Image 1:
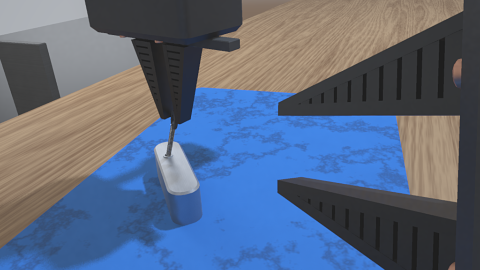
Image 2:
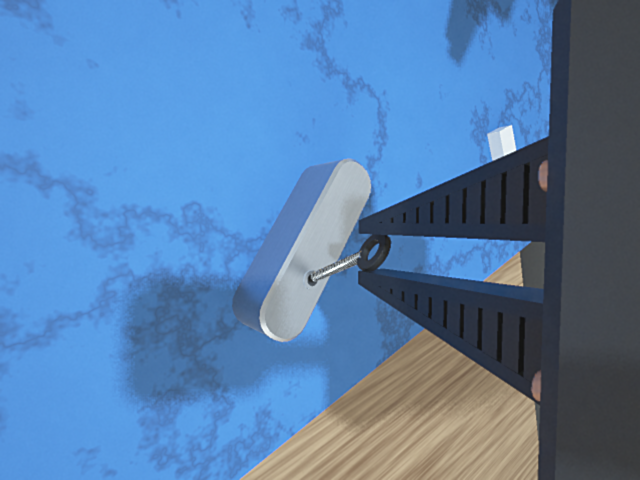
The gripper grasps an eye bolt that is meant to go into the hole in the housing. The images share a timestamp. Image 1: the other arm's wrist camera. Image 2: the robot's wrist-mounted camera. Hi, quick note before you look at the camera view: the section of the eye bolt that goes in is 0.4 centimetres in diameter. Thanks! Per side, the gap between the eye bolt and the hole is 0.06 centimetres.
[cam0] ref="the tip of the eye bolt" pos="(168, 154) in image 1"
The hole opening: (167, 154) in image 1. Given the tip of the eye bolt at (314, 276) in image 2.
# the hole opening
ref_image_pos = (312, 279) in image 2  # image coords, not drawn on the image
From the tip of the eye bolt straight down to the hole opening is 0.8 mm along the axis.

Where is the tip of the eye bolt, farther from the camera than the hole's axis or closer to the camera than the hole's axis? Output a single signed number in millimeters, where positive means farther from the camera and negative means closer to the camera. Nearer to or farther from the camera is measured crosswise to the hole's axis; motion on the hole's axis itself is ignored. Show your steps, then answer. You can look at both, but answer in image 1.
Image 1: tip at (168, 154), hole at (167, 154)
Image 2: tip at (314, 276), hole at (312, 279)
Let g be the gap along the axis, d the offset away from image 1's camera, and s the offset to the right in image 1
s ≈ 0.4 mm
In image 1 it looks 0.1 mm out along the axis: 0.88 g + 0.47 d = 0.1
In image 2 it looks -1.4 mm across the axis (down is positive): 0.91 d - 0.41 s = -1.4
Solving: g = 0.8 mm, d = -1.4 mm
So: -1.4
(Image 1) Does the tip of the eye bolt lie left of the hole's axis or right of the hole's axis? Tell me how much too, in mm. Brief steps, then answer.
Tip at (168, 154), hole at (167, 154)
Gap along the axis ≈ 0.8 mm
Pushed straight in, it lands at (168, 155)
Its miss has a component of 0.6 px right
Scale that way ≈ 1.3 px/mm
Offset = 0.6 / 1.3 = 0.5 mm
So: right, 0.5 mm
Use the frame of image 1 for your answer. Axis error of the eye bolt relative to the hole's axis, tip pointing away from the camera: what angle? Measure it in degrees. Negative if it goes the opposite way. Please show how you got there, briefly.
If it were straight, the eye bolt would be seen about 62° from end-on
It's seen about 47° from end-on
Its rear end leans 62 - 47 = 15° closer to the camera, so its tip points farther from the camera
So: 15
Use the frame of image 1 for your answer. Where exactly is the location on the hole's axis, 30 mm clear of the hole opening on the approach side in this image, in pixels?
(163, 119)
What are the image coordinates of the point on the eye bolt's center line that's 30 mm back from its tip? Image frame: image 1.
(173, 124)
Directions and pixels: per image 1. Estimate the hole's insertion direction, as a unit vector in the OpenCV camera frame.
[0.04, 0.90, 0.44]
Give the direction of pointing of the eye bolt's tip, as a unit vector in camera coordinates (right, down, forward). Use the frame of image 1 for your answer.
[-0.24, 0.76, 0.61]
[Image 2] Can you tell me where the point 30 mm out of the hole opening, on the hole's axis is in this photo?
(364, 291)
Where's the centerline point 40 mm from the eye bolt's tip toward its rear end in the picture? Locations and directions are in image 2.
(384, 246)
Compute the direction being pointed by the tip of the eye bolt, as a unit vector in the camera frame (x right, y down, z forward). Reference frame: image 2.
[-0.56, 0.31, 0.77]
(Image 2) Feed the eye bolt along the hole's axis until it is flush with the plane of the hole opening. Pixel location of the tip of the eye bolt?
(313, 276)
